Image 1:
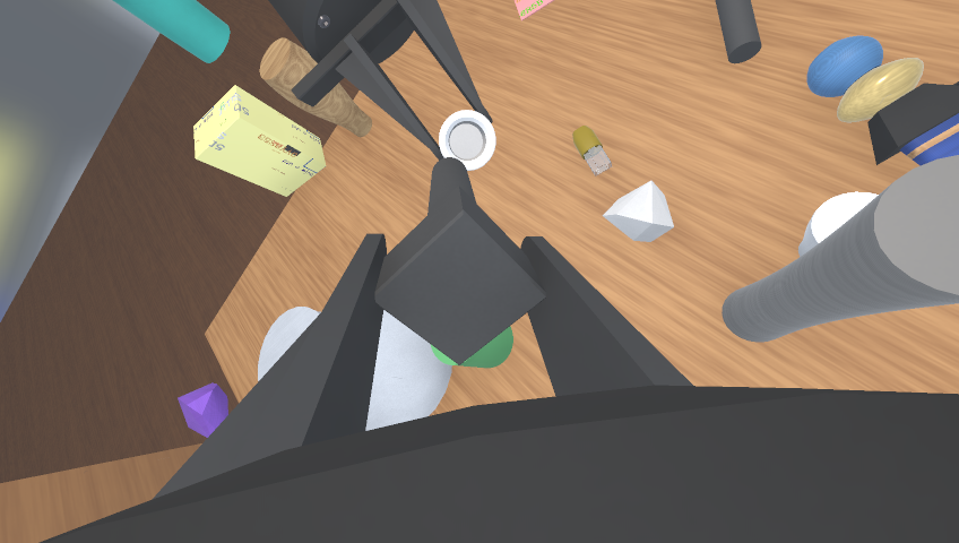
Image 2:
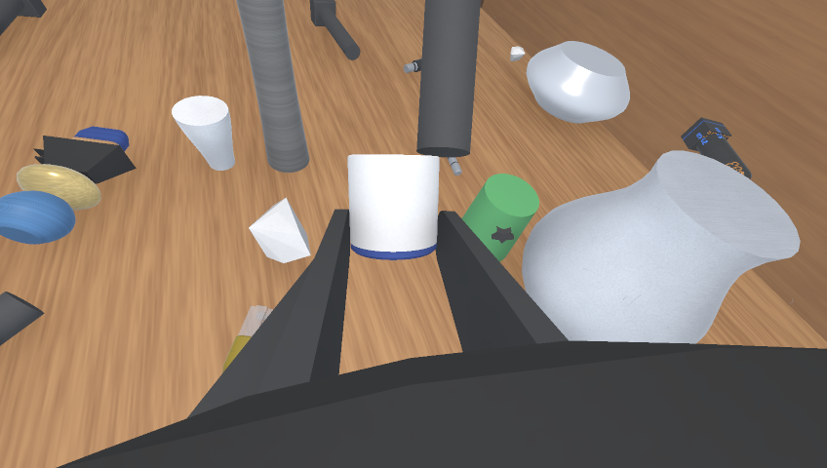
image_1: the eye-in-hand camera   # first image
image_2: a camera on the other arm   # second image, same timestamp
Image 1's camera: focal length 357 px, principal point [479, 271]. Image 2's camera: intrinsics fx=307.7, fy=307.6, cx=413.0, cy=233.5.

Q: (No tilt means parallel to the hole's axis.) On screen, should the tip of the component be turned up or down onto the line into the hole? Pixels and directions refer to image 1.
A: down
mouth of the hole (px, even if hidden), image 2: [393, 155]
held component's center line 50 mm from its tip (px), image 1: [453, 214]

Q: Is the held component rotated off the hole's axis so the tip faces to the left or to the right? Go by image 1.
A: left

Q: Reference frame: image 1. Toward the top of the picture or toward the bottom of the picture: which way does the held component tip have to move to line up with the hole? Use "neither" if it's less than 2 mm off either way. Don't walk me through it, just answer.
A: up

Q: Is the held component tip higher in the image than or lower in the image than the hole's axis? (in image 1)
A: lower
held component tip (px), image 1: [449, 175]
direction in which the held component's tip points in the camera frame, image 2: [-0.06, 1.00, 0.08]
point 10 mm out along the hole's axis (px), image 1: [468, 140]
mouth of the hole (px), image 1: [467, 141]
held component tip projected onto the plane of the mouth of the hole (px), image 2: [442, 157]
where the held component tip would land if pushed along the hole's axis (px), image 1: [449, 175]
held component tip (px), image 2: [443, 152]

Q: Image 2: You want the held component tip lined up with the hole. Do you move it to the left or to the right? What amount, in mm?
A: left, 13.5 mm

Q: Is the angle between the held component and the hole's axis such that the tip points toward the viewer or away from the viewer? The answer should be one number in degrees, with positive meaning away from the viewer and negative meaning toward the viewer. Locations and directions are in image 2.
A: -8

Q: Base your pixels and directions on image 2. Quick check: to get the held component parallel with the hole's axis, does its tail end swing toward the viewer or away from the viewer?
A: toward
